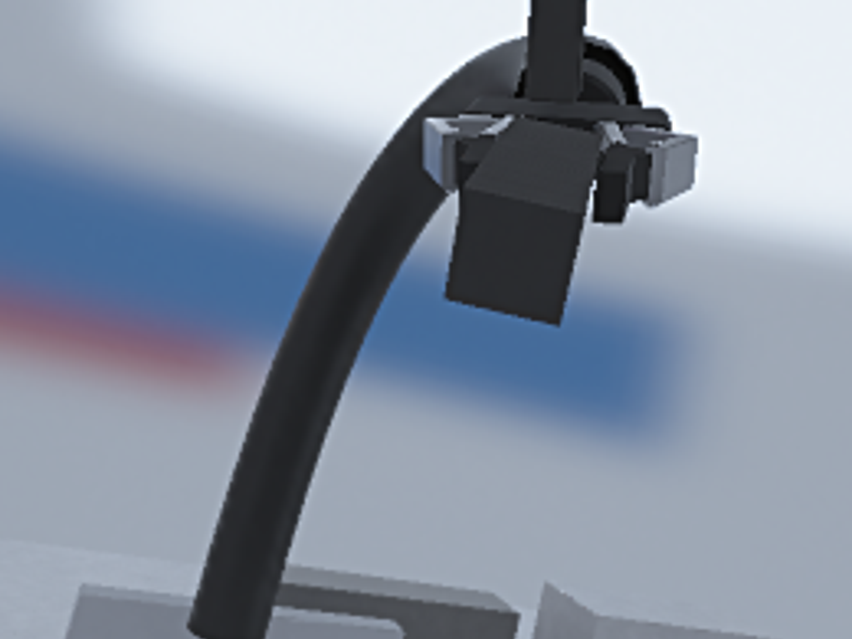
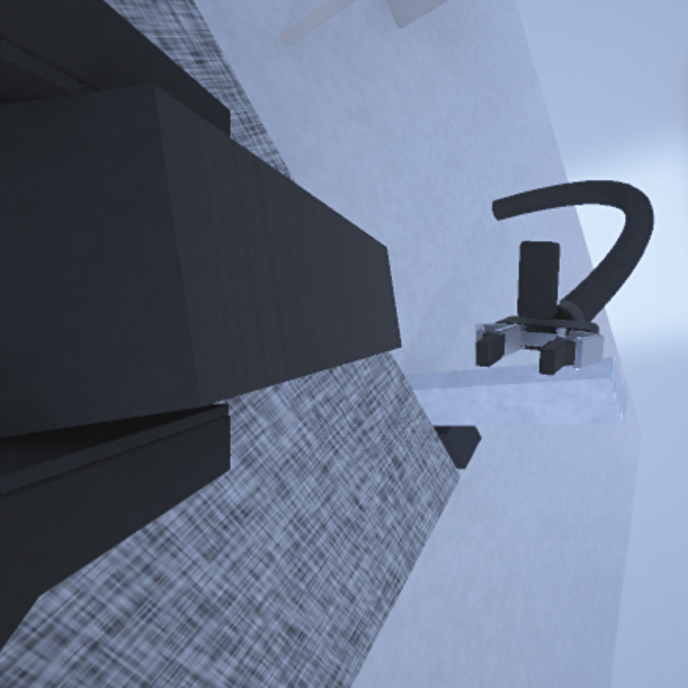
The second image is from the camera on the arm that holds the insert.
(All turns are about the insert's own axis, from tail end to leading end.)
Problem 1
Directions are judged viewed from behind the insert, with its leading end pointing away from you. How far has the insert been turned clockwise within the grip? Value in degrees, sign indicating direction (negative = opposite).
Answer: -9
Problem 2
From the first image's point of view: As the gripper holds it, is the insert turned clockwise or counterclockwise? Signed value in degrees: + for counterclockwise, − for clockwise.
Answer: -9
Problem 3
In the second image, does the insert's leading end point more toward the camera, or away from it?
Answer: Away
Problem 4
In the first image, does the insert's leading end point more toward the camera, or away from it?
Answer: Toward
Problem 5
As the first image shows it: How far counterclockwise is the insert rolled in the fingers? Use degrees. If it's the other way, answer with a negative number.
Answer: -9
